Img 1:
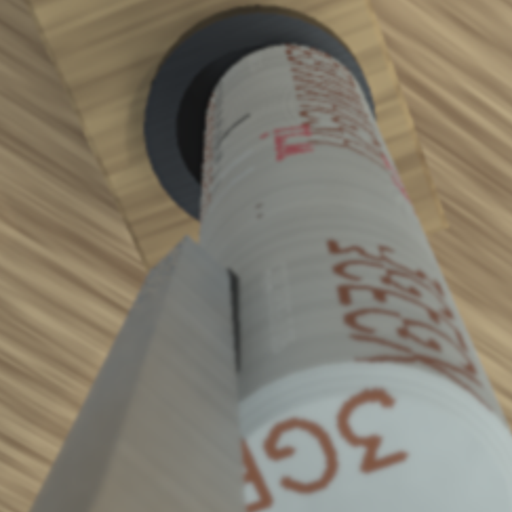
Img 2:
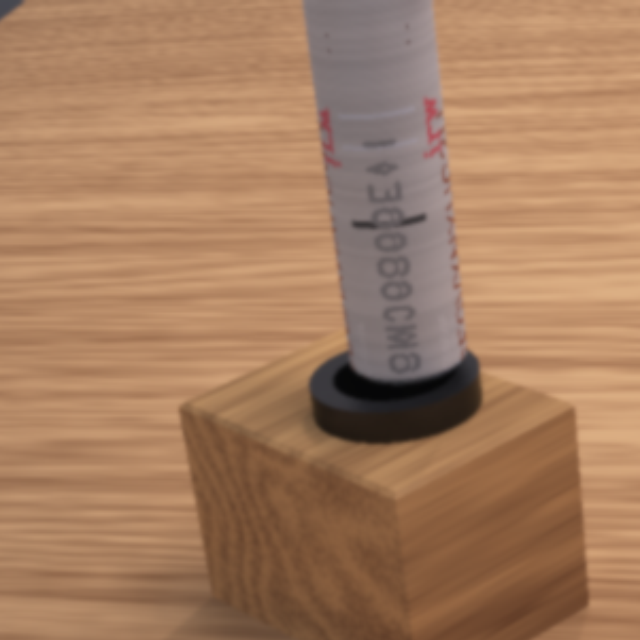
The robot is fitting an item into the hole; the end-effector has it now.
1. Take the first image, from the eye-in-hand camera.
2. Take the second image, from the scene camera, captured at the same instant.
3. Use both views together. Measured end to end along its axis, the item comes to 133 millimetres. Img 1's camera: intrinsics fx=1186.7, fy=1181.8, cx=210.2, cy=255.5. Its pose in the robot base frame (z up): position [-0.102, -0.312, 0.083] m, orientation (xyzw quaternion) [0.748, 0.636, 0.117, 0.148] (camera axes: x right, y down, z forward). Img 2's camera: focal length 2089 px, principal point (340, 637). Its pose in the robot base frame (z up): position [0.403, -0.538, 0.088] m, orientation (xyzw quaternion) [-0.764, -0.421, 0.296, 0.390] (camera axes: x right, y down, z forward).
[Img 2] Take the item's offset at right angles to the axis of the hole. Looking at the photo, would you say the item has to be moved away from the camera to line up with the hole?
No

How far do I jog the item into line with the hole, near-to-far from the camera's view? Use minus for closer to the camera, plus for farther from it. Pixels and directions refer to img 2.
-3.3 mm

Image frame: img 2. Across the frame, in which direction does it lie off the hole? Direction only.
right

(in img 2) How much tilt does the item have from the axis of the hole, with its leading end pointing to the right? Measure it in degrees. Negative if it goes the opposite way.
0

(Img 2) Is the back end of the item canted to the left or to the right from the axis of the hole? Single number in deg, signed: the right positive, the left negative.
0
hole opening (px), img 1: (259, 129)
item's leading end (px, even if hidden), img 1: (286, 122)
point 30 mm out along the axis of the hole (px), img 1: (264, 177)
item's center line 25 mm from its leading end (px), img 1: (293, 161)
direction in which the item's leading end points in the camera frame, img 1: [0.01, -0.37, 0.93]
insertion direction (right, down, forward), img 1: [0.01, -0.37, 0.93]
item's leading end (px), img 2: (409, 361)
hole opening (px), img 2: (394, 374)
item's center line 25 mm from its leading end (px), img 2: (398, 270)
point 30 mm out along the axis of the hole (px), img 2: (380, 265)
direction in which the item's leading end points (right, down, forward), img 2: [0.12, 0.84, 0.52]
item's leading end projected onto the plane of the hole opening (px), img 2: (409, 366)
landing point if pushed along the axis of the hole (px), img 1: (286, 120)

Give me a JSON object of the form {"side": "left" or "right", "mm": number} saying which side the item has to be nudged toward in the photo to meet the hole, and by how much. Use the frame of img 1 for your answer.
{"side": "left", "mm": 5.3}
